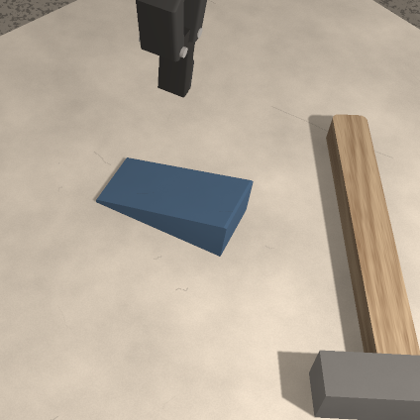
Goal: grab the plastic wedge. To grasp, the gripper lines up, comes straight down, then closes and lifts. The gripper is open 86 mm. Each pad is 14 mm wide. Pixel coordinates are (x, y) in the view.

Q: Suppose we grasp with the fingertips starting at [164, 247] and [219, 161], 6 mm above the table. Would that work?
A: Yes.
